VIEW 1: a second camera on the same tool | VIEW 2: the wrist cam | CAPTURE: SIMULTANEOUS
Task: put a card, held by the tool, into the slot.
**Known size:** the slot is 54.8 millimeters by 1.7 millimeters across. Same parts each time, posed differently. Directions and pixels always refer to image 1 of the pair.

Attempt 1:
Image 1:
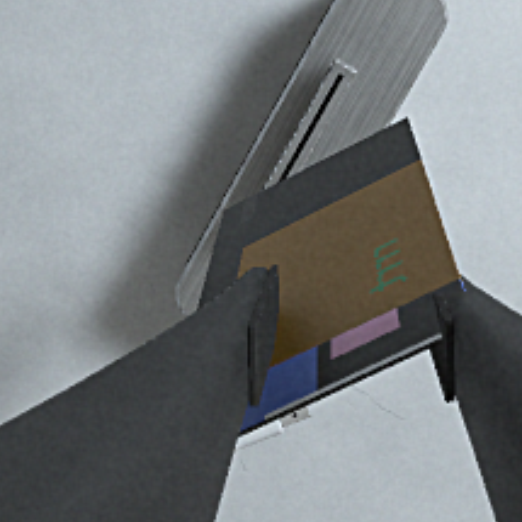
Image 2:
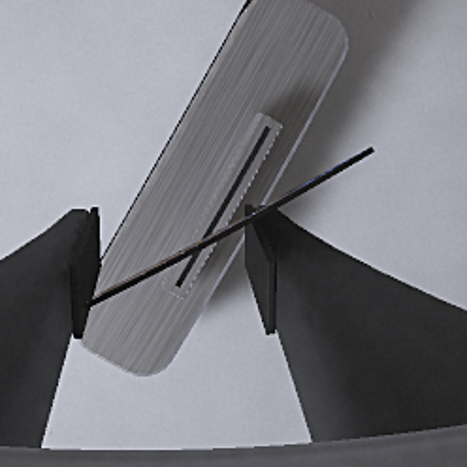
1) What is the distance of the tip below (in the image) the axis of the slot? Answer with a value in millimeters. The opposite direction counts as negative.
-3.5
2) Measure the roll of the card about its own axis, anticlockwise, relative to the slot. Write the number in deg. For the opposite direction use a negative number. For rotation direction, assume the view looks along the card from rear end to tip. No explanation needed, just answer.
-32
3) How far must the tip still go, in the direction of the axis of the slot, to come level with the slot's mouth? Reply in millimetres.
Can't tell exactly from this far: about 16 to 40 mm. A closer look would help.

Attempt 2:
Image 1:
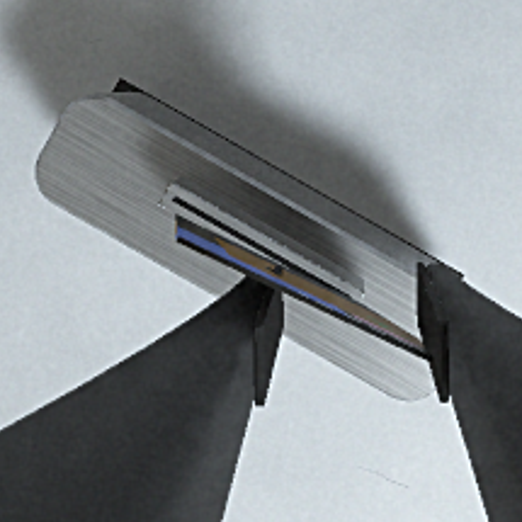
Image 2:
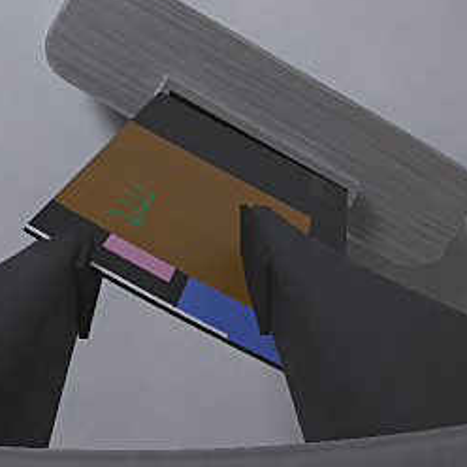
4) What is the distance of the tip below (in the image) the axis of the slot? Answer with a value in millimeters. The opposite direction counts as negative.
1.6
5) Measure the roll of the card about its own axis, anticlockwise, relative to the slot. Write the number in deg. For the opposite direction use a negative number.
3
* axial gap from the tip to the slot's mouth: 6.5 mm

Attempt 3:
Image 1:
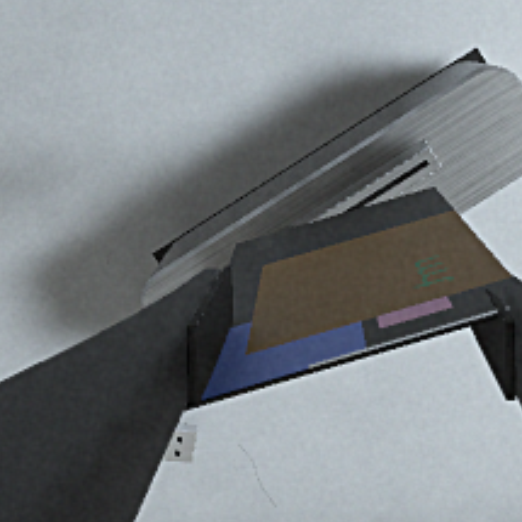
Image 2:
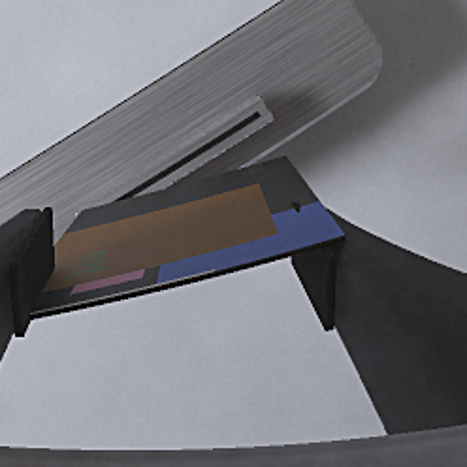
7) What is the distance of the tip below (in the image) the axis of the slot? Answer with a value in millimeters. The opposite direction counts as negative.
-2.7
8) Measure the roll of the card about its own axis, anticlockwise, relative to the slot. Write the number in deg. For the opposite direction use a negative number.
-17
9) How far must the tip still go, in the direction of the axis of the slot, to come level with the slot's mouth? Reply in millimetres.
Can't tell exactly from this far: about 0 to 21 mm. A closer look would help.

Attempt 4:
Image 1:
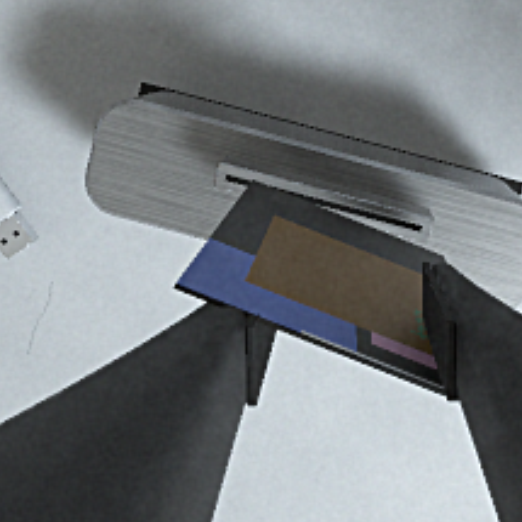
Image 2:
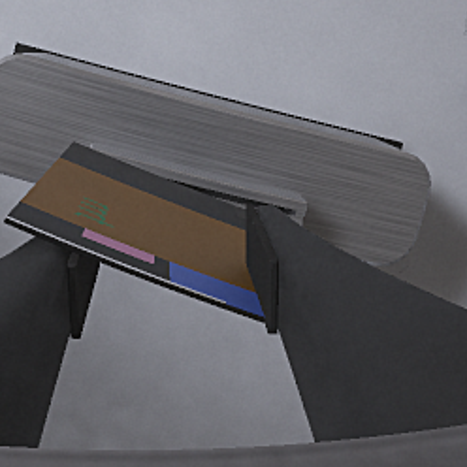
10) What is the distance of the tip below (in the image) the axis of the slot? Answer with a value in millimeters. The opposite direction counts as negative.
2.9
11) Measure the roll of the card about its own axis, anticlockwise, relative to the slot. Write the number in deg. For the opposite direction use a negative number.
-7
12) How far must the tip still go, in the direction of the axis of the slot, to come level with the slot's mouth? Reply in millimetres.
Can't tell exactly from this far: about 0 to 14 mm. A closer look would help.
